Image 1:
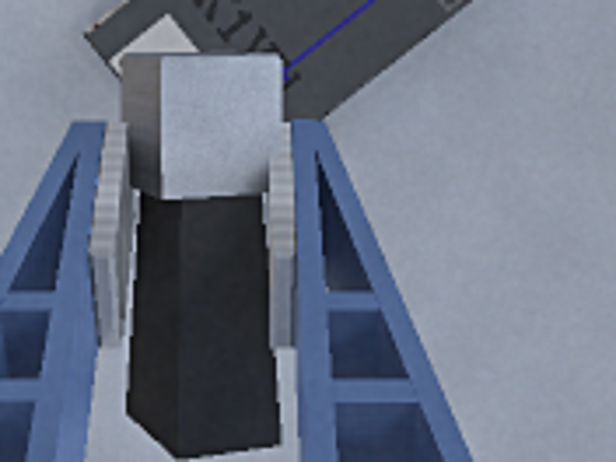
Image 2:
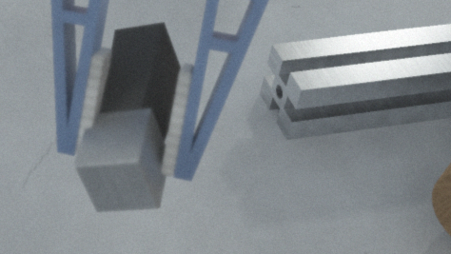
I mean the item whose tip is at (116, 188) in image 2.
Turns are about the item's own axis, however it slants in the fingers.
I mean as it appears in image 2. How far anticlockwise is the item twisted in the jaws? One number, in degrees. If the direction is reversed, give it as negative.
24
